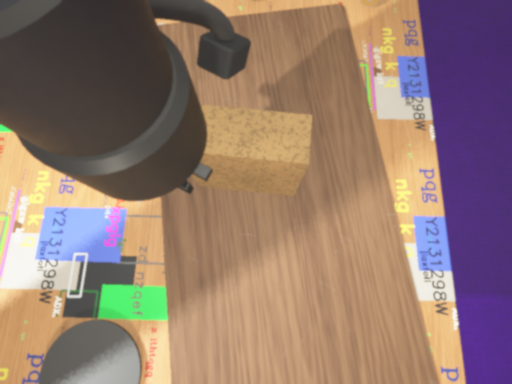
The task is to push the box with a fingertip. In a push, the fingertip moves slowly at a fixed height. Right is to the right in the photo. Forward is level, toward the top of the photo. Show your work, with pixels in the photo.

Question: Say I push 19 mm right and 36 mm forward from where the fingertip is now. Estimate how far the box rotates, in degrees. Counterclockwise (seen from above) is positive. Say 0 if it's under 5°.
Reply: Center of mass: (246, 156)
Path: (185, 187) to (205, 154)
Looking along the push, its line passes 47 mm left of the center of mass.
Pushing on the left turns it clockwise.
Answer: -26
